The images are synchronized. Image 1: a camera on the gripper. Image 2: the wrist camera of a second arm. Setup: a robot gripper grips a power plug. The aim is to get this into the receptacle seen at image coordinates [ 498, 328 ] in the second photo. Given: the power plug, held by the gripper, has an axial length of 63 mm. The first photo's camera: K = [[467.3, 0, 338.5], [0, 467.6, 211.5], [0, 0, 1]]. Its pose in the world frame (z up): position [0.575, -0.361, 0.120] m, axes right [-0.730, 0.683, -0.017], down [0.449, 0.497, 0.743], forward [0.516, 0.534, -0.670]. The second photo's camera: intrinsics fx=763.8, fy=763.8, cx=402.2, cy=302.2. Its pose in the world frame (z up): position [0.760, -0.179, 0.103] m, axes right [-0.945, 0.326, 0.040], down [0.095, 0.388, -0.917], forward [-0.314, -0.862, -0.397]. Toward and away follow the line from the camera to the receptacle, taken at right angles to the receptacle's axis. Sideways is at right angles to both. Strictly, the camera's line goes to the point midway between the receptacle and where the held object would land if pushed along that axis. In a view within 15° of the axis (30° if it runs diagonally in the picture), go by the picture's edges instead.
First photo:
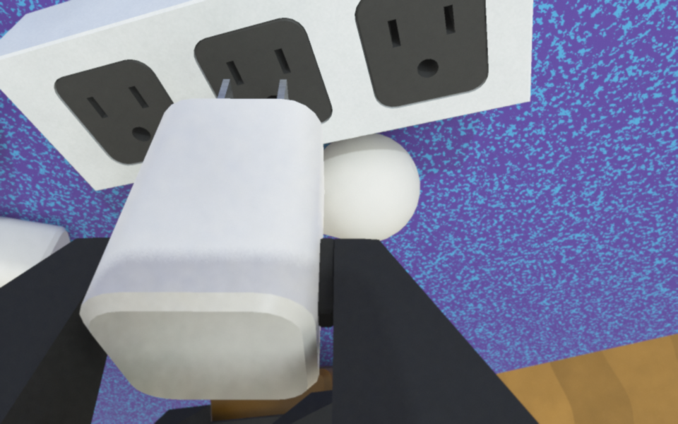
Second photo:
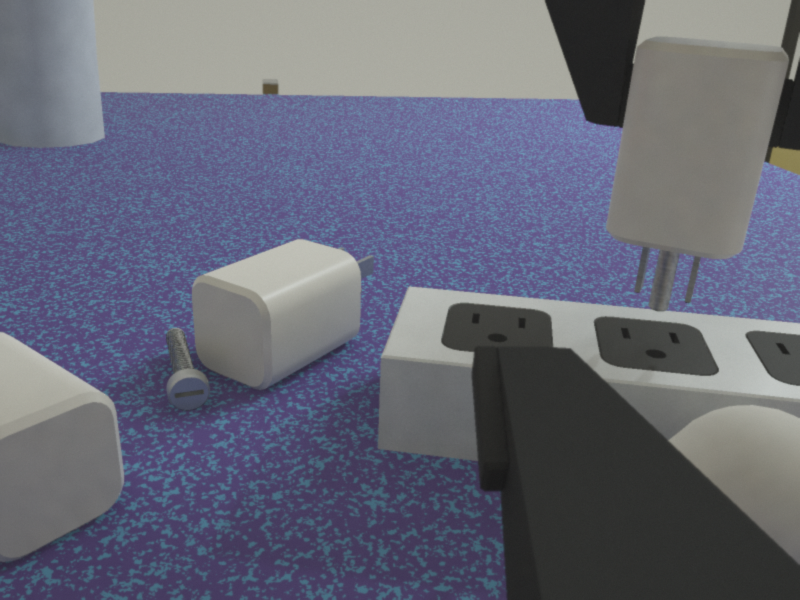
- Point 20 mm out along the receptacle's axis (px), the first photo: (103, 167)
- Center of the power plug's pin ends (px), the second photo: (660, 300)
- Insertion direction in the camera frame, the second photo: [-0.04, 0.92, 0.40]

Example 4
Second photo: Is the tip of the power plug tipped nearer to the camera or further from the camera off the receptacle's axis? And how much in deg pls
Nearer, 1 degree
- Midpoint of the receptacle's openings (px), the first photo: (129, 117)
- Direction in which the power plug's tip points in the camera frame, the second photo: [-0.06, 0.92, 0.39]
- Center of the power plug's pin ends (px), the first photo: (259, 109)
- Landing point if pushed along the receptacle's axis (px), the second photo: (652, 342)
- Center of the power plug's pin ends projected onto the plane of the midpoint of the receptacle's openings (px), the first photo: (265, 81)

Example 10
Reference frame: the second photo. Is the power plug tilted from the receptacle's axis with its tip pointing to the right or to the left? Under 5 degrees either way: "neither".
neither

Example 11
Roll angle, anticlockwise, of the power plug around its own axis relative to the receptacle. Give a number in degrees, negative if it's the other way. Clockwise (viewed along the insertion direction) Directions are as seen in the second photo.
-16

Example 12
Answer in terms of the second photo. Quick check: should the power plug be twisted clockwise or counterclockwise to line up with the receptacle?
counterclockwise
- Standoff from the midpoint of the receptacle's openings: 11.9 mm
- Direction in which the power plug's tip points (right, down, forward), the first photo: [0.00, -0.73, 0.68]
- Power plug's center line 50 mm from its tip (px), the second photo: (702, 102)

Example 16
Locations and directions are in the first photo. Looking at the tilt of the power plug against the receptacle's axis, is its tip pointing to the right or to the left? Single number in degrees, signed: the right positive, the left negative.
0
